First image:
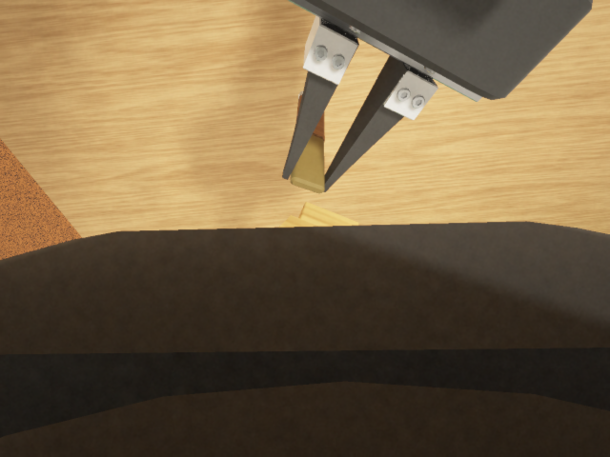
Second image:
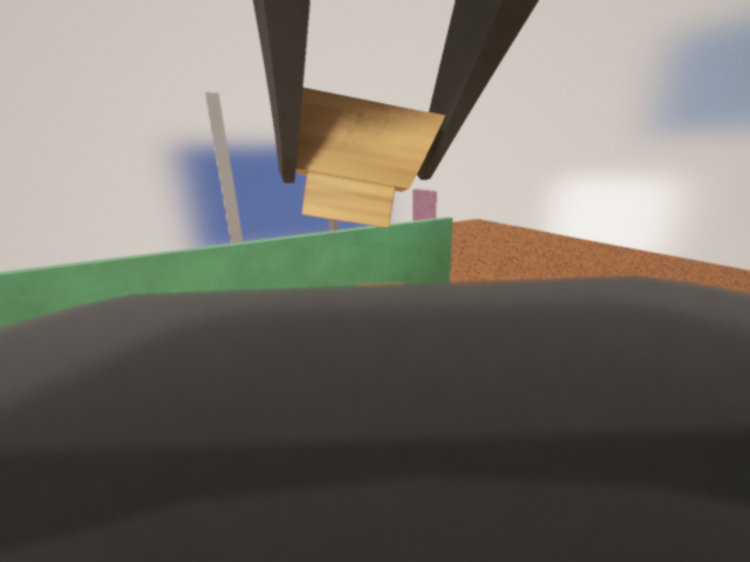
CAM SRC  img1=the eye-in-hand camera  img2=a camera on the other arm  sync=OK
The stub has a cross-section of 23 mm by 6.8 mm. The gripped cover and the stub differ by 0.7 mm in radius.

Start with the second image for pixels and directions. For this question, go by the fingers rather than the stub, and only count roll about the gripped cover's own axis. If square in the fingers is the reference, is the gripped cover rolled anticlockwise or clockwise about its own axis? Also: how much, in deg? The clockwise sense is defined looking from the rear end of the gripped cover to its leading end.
clockwise, 20.5 deg
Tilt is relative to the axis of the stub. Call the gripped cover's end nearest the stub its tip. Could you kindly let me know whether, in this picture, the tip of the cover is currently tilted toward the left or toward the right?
The tip is tilted toward the left.
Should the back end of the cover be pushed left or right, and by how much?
Left, 11.1°
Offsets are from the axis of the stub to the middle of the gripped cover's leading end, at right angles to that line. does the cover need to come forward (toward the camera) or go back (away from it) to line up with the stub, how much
back, 2.1 mm
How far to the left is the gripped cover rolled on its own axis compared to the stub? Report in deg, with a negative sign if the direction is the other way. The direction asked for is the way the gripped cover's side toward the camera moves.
-5.2
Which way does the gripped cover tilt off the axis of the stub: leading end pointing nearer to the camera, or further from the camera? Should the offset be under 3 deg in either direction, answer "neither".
neither
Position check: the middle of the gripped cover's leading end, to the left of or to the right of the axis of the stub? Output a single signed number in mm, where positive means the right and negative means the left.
-12.3
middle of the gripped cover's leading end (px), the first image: (327, 221)
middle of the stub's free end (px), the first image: (307, 187)
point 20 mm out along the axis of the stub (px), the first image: (306, 210)
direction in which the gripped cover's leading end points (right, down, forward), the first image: [0.21, -0.70, 0.69]
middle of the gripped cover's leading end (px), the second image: (346, 221)
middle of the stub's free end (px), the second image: (380, 283)
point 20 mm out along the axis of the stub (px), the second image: (378, 234)
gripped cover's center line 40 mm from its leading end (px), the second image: (361, 111)
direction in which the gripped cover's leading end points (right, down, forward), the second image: [-0.16, 0.97, 0.17]
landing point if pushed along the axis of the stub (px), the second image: (349, 286)
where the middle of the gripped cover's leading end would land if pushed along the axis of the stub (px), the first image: (326, 190)
